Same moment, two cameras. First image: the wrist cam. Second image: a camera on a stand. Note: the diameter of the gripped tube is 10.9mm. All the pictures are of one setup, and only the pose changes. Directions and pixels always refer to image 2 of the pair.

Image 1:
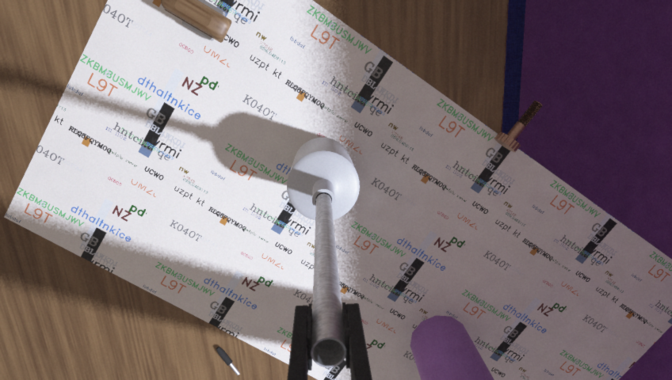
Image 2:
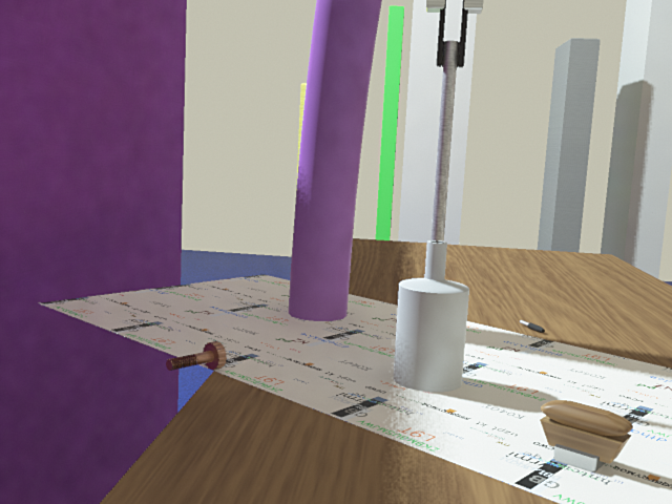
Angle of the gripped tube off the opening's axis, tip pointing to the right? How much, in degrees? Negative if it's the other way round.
0.0
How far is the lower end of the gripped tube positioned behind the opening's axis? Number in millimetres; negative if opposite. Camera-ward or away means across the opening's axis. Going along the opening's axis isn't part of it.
0
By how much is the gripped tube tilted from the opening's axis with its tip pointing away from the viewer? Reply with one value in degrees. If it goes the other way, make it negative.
0.0
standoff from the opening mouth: 2 mm

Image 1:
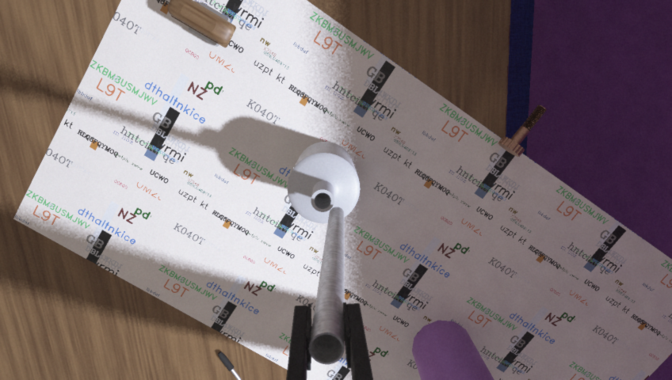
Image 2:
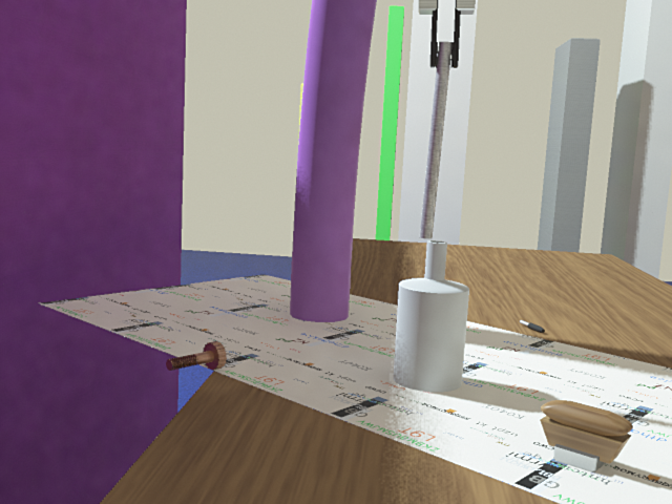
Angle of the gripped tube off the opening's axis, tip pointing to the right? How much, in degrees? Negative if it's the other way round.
-1.8
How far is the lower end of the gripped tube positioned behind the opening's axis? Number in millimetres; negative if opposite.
+10
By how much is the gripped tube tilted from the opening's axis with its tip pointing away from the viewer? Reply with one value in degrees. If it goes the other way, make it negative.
+2.2
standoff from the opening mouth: 2 mm

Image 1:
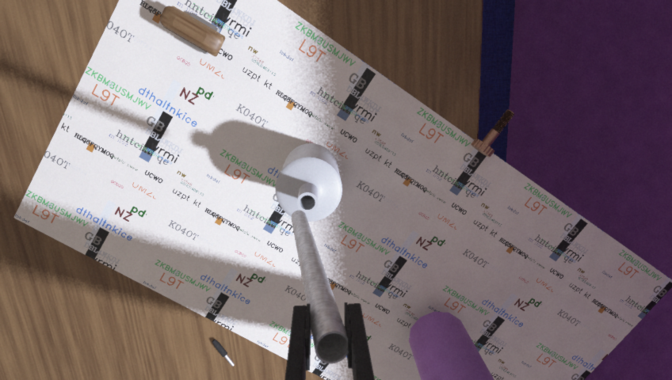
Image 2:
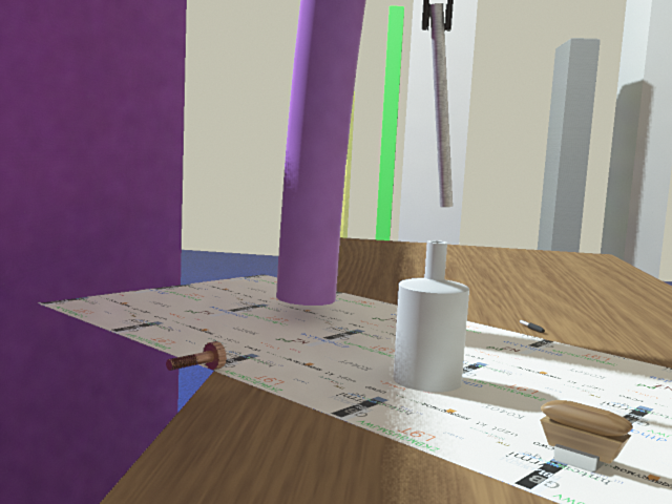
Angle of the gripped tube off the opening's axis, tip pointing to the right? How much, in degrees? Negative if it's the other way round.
+6.9
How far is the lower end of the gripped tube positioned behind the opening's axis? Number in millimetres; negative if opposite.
+2
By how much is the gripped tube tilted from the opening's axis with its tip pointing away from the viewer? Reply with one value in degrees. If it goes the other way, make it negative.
+4.7
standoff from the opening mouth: 30 mm

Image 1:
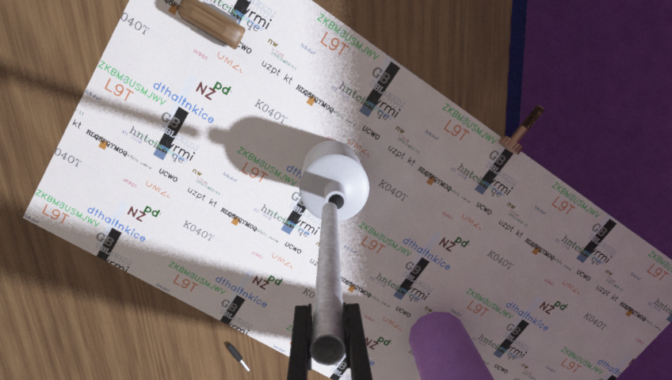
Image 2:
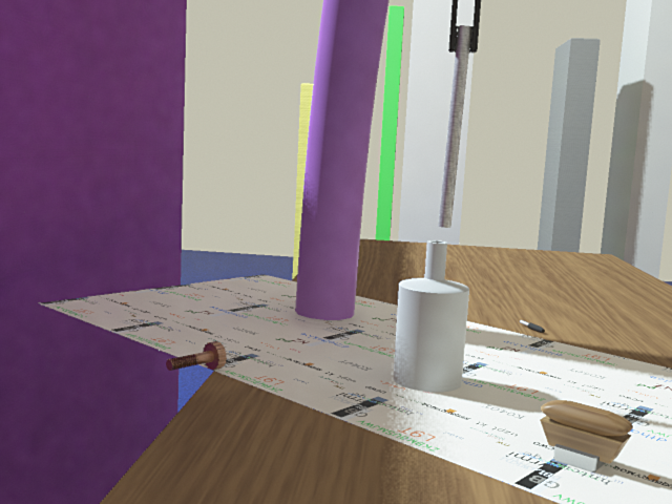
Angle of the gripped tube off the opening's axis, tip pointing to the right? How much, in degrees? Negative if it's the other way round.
-1.6
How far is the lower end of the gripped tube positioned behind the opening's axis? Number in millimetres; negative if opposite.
+2
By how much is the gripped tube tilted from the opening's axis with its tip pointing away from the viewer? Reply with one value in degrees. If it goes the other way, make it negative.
+2.6
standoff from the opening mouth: 13 mm
